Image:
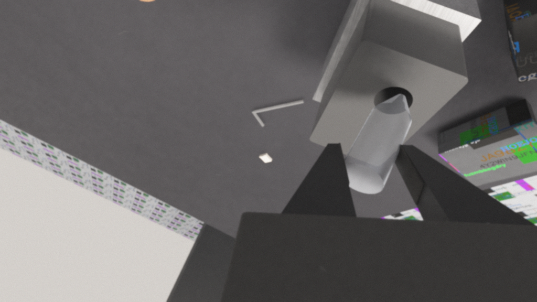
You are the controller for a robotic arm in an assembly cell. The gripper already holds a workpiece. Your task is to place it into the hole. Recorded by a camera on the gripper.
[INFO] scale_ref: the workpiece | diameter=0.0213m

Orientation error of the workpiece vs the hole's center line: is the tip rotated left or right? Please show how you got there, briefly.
Tip at [400, 97]
50 mm back along its center line: [370, 158]
If it were straight, that would be at [396, 166]
The difference has a component of 26.8 px left
At about 2.24 px/mm, that's 26.8 / 2.24 = 12.0 mm
Its tail end leans asin(12.0 / 50) = 14° that way, so its tip points right
Answer: right
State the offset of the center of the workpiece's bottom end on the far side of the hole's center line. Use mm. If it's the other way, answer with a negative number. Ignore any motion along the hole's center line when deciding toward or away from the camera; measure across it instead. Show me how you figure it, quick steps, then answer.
Tip at [400, 97], hole at [392, 101]
Gap along the axis ≈ 8.7 mm
Pushed straight in, it lands at [401, 88]
Its miss has a component of 12.7 px toward the camera
Scale that way ≈ 1.29 px/mm
Offset = 12.7 / 1.29 = 9.8 mm
Answer: -9.8
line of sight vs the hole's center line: 41°
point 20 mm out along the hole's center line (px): [390, 123]
